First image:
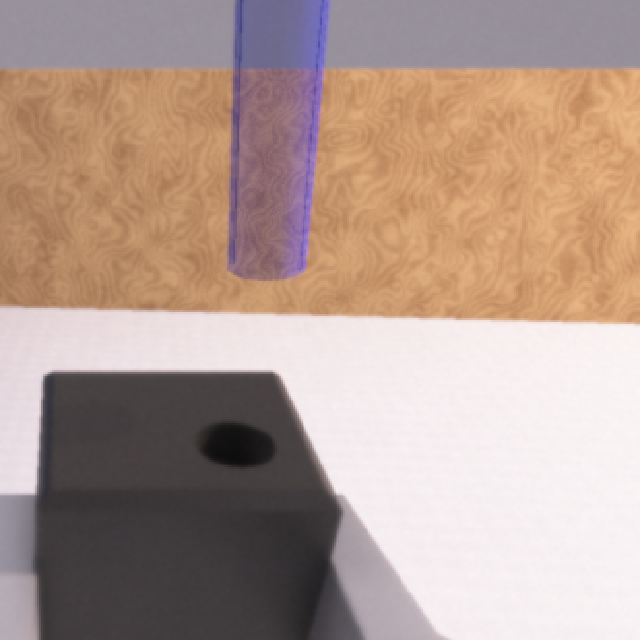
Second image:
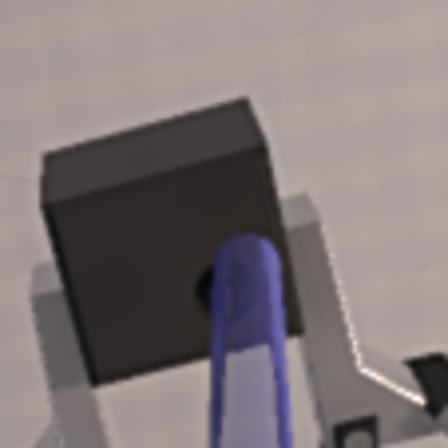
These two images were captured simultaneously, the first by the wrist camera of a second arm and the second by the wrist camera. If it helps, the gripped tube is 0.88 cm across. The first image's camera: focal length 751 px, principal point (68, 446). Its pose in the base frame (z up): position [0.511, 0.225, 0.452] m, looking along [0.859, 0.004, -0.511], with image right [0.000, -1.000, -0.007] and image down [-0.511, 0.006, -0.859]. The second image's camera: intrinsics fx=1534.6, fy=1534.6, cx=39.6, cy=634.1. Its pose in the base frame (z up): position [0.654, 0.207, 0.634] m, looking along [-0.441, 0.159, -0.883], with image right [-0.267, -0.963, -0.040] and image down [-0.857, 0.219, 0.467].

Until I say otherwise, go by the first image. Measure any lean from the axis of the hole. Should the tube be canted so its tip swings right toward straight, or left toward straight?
Left

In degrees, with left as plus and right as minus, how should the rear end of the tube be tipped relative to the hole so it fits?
-5°

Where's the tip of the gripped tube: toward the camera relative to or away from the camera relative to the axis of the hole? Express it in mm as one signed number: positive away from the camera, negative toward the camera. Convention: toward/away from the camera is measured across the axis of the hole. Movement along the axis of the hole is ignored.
10.1

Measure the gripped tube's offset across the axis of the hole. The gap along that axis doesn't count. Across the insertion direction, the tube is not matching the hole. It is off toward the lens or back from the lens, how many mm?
Back from the lens, 10.1 mm.

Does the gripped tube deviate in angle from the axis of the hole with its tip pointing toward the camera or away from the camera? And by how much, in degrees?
0°
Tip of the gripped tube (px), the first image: (266, 266)
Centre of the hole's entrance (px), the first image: (235, 443)
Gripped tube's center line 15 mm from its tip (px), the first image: (274, 130)
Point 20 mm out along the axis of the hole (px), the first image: (259, 287)
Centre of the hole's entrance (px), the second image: (226, 292)
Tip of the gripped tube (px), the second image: (246, 266)
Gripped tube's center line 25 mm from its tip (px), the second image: (247, 331)
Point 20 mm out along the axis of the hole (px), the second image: (239, 341)
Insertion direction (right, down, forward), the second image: [0.01, -0.53, 0.85]
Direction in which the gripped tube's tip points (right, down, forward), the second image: [0.11, -0.52, 0.85]
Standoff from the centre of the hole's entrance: 18.5 mm
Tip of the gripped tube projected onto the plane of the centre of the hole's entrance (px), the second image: (233, 225)
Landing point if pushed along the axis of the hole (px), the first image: (245, 401)

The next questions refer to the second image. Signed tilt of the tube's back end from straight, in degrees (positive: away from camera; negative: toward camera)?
-2°
